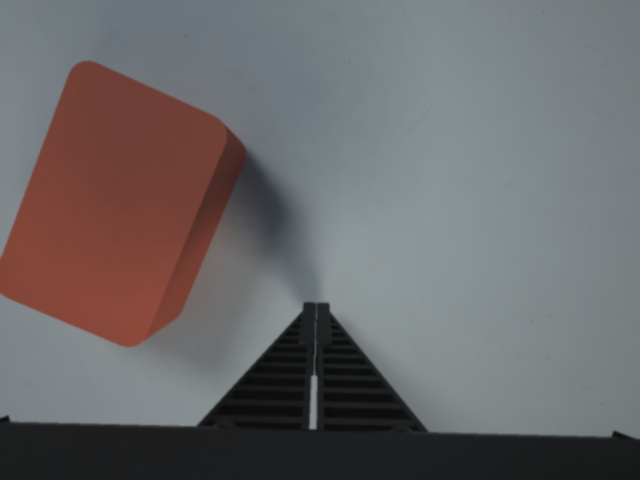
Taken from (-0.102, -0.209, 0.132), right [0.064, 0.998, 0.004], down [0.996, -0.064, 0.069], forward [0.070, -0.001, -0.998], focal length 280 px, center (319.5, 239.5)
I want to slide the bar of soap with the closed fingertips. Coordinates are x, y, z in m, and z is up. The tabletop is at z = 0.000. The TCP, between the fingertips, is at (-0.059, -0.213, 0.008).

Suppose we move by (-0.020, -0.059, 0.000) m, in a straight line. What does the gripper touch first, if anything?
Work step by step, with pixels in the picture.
Path of the gripper's tip: (316, 315) to (180, 281)
Height above the table: 0.008 m to 0.008 m
After 0.048 m, a finger hits the bar of soap at (163, 295).
Answer: The bar of soap

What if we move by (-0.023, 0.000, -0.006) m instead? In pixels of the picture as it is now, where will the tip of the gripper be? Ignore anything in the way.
(313, 263)
